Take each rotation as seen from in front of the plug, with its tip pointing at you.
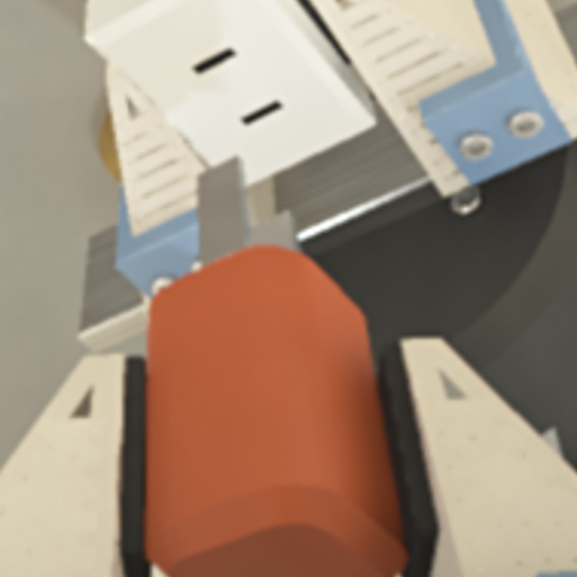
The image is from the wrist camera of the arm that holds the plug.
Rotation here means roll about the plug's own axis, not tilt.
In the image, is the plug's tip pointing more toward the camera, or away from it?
away
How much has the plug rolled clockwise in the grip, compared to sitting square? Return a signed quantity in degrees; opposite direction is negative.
32
